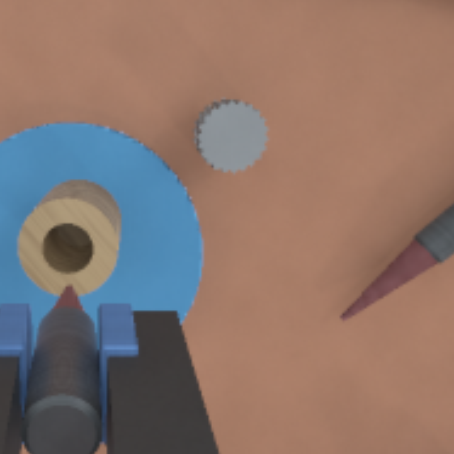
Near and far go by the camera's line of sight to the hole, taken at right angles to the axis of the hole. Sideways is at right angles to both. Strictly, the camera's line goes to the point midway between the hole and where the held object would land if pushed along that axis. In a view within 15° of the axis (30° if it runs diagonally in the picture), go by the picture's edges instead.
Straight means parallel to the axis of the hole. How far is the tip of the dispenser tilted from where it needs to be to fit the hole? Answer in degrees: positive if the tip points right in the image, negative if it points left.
-4.3°

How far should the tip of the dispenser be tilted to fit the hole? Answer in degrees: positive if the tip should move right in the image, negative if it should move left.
+4.3°

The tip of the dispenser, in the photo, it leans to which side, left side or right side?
left

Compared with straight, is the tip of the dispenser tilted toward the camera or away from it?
The tip is tilted 2.6° away from the camera.

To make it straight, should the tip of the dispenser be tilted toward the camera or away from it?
The tip should be tilted 2.6° toward the camera.

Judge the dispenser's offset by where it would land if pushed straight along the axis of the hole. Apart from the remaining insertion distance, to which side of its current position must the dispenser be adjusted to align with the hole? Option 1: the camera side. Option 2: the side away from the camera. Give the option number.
1

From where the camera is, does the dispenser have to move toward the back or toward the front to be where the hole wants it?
front

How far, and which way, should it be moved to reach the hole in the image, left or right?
4.0 mm left

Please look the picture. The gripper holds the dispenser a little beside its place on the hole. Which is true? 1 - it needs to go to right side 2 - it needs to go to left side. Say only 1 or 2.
2
